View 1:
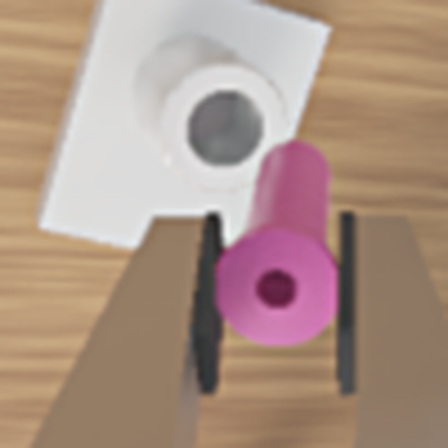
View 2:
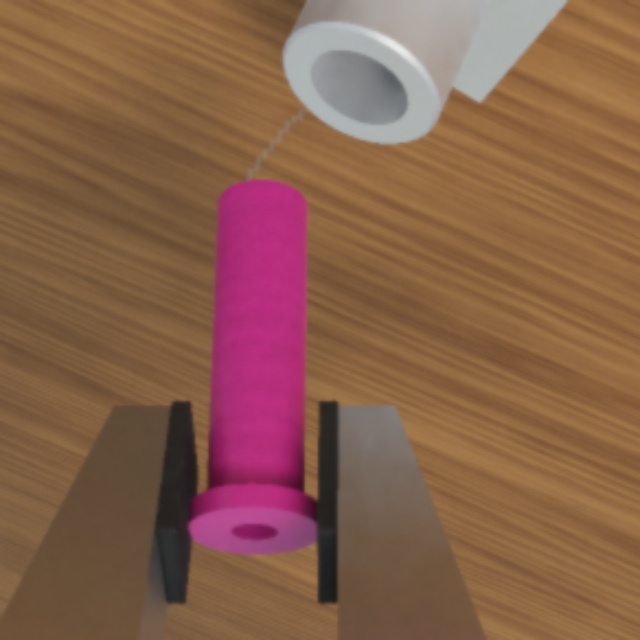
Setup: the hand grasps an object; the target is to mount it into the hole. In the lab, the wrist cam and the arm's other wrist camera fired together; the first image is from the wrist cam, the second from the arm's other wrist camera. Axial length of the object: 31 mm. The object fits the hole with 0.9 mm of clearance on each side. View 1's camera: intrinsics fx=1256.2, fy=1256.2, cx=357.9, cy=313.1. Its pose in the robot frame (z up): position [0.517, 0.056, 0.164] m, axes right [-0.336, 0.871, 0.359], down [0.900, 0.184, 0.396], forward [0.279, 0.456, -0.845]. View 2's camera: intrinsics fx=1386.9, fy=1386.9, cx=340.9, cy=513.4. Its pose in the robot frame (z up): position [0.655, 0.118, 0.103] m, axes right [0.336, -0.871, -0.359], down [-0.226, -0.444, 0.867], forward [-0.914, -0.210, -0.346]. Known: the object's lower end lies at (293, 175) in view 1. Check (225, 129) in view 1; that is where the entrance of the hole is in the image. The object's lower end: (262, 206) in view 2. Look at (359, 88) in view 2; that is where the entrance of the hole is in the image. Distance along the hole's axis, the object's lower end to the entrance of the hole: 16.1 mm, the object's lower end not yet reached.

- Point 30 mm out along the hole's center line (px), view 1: (306, 211)
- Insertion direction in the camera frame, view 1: [-0.36, -0.40, 0.85]
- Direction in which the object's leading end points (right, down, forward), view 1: [0.00, -0.42, 0.91]
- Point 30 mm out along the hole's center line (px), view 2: (237, 349)
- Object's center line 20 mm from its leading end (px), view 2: (257, 405)
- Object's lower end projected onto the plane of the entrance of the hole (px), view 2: (327, 71)
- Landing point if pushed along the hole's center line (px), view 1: (251, 134)
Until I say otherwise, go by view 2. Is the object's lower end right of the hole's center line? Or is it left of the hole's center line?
Left
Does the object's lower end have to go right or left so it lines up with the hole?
Right
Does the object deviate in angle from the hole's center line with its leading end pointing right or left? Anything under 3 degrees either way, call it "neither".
Left
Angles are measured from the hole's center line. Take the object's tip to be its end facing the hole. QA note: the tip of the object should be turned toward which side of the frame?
Right
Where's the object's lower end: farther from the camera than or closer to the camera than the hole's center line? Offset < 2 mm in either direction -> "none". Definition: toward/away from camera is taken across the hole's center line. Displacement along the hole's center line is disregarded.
none
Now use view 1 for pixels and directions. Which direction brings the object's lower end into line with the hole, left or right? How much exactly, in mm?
3.2 mm left
